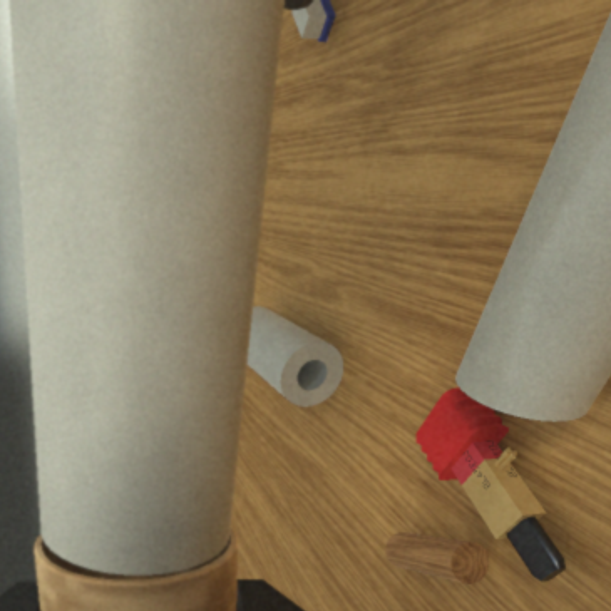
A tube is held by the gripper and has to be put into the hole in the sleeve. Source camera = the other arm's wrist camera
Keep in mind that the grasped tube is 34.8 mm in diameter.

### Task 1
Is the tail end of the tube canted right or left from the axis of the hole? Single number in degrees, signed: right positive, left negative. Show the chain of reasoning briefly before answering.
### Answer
Leading end at (135, 524)
50 mm back along its center line: (142, 223)
If it were straight, that would be at (124, 226)
The difference has a component of 17.4 px right
At about 6.58 px/mm, that's 17.4 / 6.58 = 2.6 mm
Its tail end leans asin(2.6 / 50) = 3° that way, so its leading end points left
Answer: 3
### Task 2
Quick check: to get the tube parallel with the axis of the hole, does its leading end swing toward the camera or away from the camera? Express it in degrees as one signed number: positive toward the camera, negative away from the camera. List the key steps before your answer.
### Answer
If it were straight, the tube would be seen about 68° from end-on
It's seen about 63° from end-on
Its tail end leans 68 - 63 = 5° toward the camera, so its leading end points away from the camera
Answer: 5
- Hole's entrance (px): (136, 536)
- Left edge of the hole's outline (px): (42, 539)
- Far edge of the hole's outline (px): (134, 504)
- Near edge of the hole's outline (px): (137, 579)
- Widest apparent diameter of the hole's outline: 189 px
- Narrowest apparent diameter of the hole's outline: 75 px
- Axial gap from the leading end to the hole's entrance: 2.3 mm
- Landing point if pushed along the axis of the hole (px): (136, 536)
